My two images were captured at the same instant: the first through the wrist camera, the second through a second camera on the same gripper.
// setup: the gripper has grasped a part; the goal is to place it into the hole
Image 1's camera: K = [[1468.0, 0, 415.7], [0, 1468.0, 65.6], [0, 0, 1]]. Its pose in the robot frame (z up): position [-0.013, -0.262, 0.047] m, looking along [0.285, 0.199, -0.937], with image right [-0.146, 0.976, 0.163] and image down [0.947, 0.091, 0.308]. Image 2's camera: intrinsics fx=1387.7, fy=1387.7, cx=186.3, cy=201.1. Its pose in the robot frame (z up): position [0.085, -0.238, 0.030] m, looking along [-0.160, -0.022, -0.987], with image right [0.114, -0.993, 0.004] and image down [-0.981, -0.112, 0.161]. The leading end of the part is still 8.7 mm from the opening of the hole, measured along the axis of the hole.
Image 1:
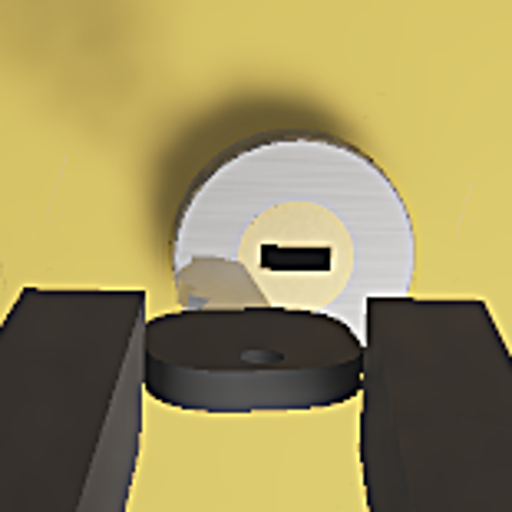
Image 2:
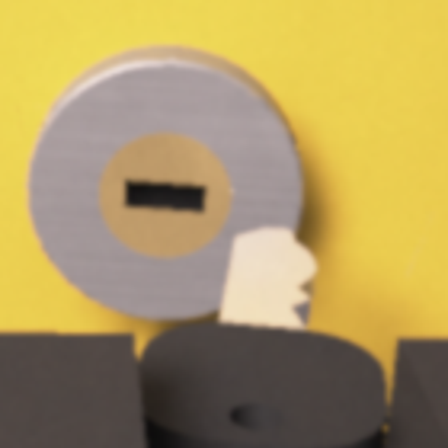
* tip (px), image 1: [202, 267]
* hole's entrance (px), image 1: [295, 258]
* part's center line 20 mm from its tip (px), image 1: [228, 316]
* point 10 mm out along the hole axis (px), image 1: [304, 279]
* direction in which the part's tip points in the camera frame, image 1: [-0.27, -0.11, 0.96]
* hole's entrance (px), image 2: [165, 196]
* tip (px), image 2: [277, 240]
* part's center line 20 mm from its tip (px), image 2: [267, 326]
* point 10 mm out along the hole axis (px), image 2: [162, 230]
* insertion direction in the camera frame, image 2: [0.01, -0.35, 0.94]
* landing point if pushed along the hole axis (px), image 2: [273, 210]
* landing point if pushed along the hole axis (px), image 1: [199, 249]

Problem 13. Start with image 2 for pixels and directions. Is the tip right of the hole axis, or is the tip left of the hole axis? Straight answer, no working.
right

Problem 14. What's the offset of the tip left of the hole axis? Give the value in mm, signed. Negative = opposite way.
-11.5

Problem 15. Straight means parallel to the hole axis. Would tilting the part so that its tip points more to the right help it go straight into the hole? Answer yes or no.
no

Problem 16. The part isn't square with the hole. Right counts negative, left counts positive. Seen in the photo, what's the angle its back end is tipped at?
5°

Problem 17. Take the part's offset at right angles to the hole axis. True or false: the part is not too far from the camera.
False

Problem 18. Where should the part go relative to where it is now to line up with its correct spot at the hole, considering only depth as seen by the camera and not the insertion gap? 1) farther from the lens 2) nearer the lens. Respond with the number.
2

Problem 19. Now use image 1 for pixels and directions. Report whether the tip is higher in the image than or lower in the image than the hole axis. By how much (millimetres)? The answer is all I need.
1.6 mm higher
